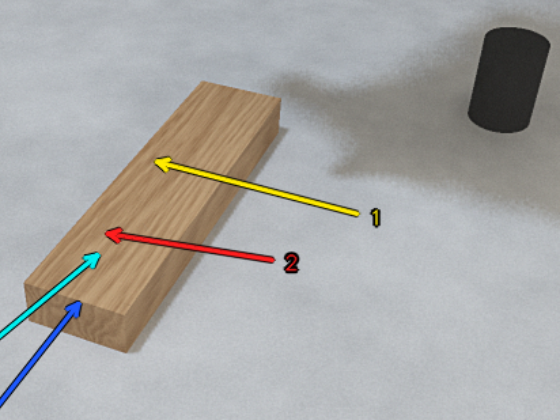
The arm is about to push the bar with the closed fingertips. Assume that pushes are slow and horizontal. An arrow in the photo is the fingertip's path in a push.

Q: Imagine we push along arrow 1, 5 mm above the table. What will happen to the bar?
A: It slides, and turns counterclockwise by about 30° (seen from above).
